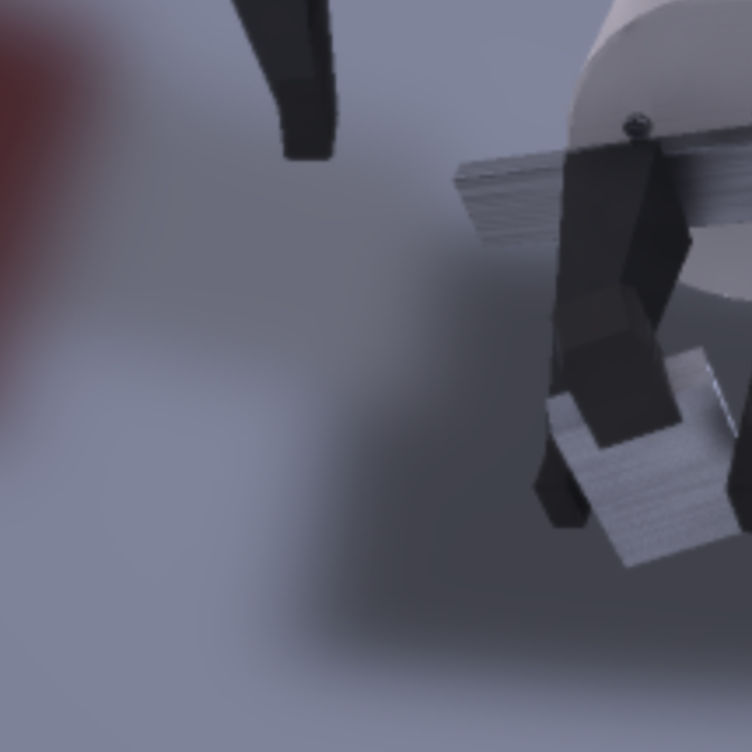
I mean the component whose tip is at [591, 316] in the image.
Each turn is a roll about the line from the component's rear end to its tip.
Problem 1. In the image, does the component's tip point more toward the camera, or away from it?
Toward
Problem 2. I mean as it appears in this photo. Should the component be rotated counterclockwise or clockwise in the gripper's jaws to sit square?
Clockwise
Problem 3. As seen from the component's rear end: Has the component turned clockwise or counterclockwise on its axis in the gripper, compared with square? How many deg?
22 deg clockwise
